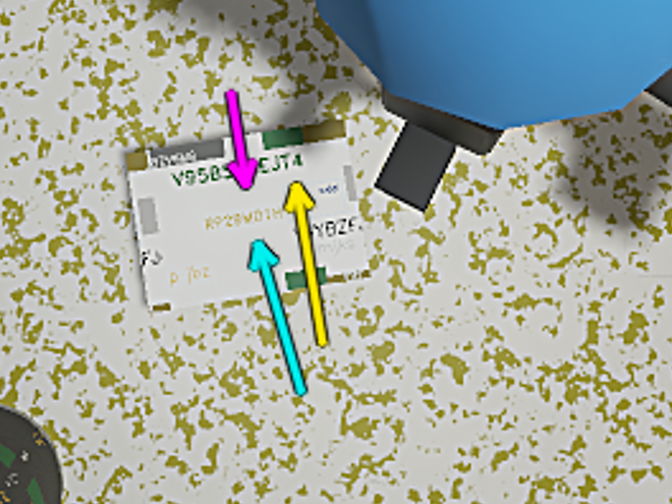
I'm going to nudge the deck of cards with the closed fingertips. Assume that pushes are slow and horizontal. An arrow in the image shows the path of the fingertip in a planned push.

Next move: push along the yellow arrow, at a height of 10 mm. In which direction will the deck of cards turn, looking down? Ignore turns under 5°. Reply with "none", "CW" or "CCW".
CCW

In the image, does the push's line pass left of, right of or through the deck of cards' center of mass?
Right of it

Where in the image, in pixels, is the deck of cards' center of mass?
[246, 213]

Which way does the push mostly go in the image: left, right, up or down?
up

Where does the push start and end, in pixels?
From [322, 342] to [296, 186]
